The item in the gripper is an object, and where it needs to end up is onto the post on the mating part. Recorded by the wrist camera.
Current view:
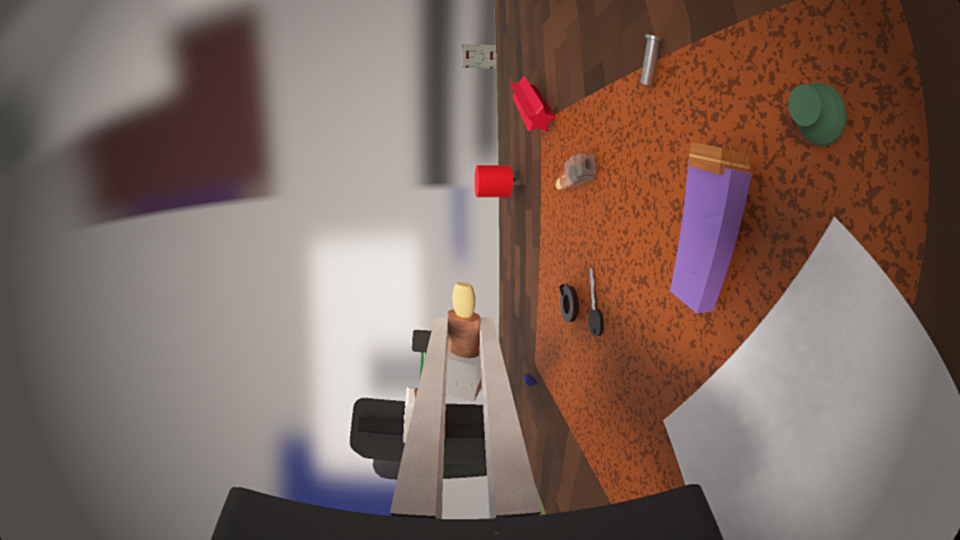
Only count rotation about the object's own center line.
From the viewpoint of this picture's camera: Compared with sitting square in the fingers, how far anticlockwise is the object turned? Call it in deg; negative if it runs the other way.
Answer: -20.4
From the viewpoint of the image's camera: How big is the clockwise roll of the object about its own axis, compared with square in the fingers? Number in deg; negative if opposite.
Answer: 20.4
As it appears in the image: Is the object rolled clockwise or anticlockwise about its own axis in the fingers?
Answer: clockwise
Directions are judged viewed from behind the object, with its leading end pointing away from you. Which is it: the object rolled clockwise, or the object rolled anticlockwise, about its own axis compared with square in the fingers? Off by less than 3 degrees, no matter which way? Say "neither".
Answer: clockwise
